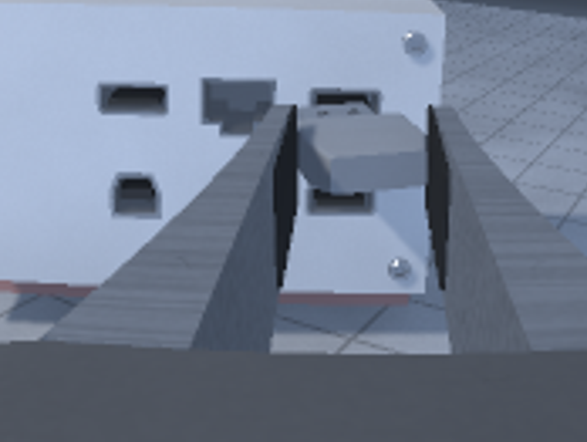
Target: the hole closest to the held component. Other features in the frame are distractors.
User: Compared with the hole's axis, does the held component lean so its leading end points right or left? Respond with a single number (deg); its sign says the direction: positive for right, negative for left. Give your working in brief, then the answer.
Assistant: Leading end at (330, 116)
30 mm back along its center line: (379, 172)
If it were straight, that would be at (340, 175)
The difference has a component of 38.6 px right
At about 6.94 px/mm, that's 38.6 / 6.94 = 5.6 mm
Its rear end leans asin(5.6 / 30) = 11° that way, so its leading end points left
=> -11

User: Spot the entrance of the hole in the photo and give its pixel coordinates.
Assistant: (344, 104)

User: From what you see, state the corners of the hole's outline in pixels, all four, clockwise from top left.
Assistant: (312, 91), (378, 93), (377, 117), (311, 116)

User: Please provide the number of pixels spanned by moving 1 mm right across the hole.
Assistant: 5.4

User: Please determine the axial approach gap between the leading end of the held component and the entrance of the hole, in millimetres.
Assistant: 7.8 mm

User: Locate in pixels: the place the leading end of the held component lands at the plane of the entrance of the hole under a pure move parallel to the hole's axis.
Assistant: (328, 104)
